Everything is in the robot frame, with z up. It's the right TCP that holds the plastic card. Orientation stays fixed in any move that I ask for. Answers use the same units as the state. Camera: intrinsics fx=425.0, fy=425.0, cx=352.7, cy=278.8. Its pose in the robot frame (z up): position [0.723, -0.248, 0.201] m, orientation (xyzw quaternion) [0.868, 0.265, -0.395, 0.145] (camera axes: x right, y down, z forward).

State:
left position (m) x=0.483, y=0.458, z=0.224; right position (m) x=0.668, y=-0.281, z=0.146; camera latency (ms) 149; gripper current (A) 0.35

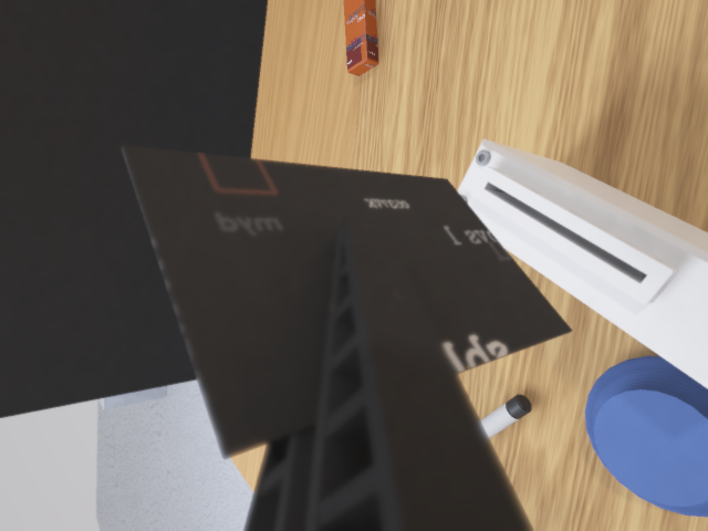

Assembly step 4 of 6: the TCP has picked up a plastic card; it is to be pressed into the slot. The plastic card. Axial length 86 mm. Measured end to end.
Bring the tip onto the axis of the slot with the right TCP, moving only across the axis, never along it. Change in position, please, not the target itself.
x=-0.002, y=0.007, z=0.000
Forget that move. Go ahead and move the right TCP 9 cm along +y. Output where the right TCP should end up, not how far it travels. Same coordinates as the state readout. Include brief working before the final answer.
Now at x=0.668, y=-0.281, z=0.146
Move by x=0.000, y=0.090, z=0.000
x: 0.668 + 0.000 = 0.668
y: -0.281 + 0.090 = -0.191
z: 0.146 + 0.000 = 0.146
Answer: x=0.668, y=-0.191, z=0.146
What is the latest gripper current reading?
0.35 A
